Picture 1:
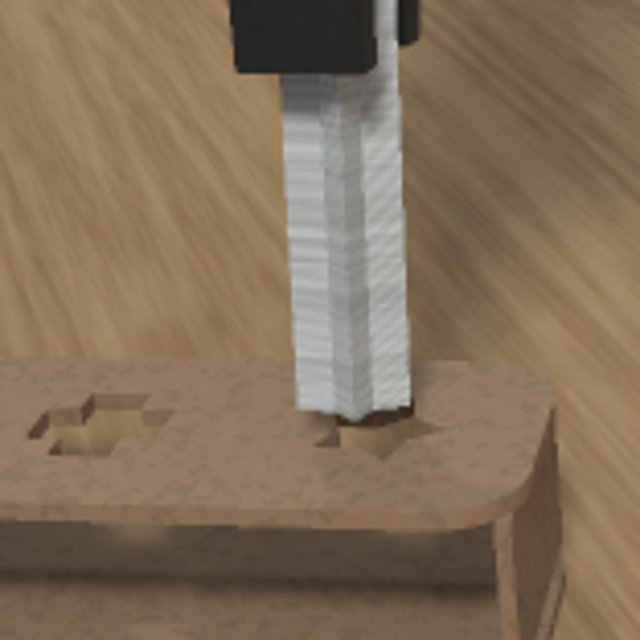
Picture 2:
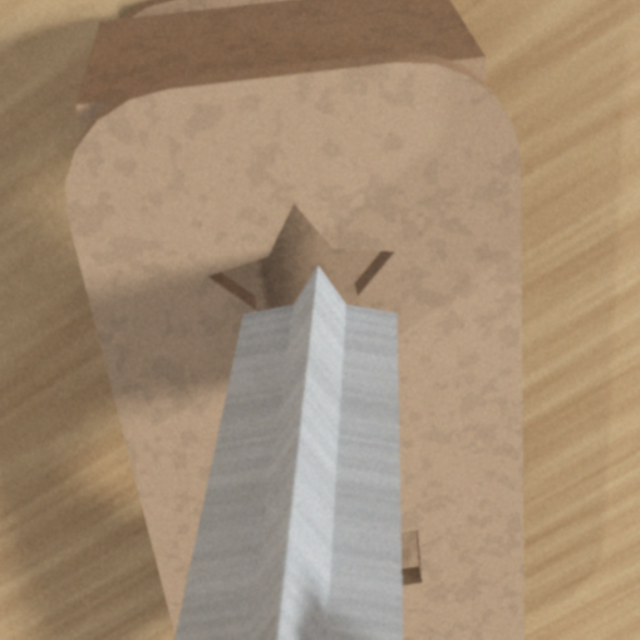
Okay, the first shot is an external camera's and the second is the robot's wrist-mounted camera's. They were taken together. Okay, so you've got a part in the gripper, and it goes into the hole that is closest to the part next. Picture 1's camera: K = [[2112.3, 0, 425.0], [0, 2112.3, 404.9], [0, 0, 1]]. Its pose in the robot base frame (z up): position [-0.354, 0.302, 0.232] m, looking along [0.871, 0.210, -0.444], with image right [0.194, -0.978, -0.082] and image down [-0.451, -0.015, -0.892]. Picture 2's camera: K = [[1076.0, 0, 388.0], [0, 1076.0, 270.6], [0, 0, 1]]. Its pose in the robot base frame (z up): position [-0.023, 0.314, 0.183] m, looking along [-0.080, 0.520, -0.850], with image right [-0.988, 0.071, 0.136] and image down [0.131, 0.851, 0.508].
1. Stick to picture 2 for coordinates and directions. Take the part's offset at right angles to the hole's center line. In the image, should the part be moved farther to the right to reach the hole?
No

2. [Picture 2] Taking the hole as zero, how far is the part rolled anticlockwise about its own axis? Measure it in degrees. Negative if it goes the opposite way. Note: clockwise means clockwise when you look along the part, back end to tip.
-4

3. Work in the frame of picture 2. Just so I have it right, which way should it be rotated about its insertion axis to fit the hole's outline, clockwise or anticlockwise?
Anticlockwise

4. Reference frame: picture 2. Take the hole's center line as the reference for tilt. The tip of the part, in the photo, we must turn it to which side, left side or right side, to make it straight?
left

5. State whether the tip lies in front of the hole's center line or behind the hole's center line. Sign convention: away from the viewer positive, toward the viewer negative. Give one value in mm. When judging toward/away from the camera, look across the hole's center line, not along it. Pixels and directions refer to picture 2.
3.6

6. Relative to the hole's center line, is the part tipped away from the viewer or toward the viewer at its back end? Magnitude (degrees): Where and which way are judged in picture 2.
1° toward
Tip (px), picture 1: (354, 402)
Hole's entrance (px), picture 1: (377, 428)
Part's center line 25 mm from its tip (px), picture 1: (347, 268)
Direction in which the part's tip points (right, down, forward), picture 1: [0.03, 0.94, 0.33]
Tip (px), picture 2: (321, 334)
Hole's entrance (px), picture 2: (305, 289)
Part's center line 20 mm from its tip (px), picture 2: (312, 429)
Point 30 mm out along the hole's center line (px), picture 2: (324, 430)
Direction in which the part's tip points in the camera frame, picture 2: [0.00, -0.50, 0.87]
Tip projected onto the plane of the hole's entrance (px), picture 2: (317, 310)
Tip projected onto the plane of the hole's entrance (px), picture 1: (357, 431)
